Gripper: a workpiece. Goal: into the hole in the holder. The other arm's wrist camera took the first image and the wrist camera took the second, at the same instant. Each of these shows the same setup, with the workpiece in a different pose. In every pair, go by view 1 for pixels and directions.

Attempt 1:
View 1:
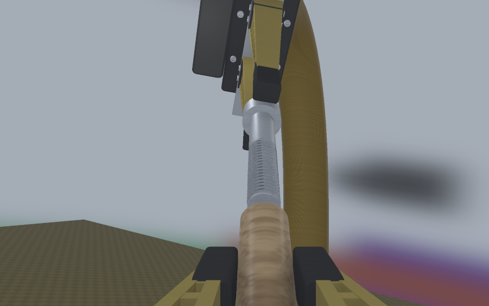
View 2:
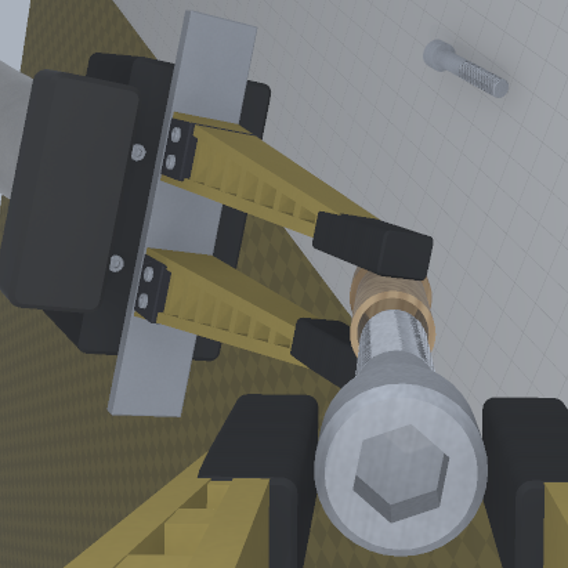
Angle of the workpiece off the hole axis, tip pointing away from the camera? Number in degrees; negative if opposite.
0

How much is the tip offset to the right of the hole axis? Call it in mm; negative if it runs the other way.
0.0
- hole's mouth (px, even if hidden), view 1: [264, 221]
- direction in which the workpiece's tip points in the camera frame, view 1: [0.00, 0.52, -0.85]

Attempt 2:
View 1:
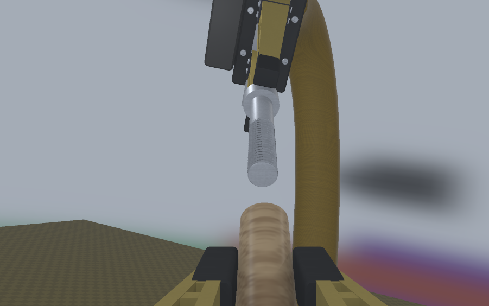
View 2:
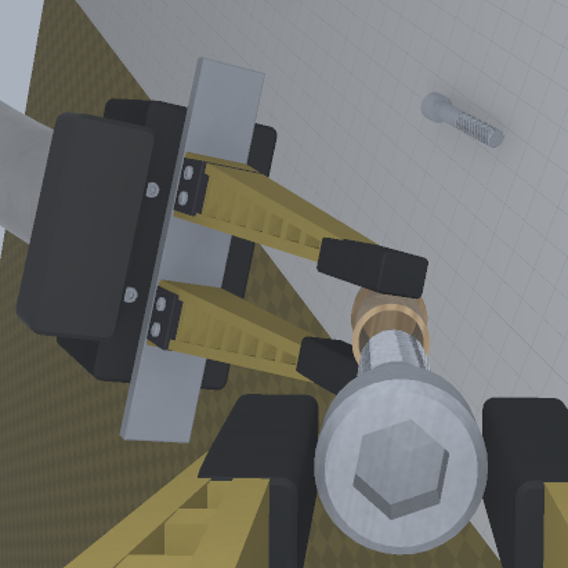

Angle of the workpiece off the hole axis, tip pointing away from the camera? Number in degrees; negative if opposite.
0

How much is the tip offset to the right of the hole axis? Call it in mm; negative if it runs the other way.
-0.1
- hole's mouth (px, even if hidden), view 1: [264, 221]
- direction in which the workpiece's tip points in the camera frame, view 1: [0.00, 0.52, -0.85]
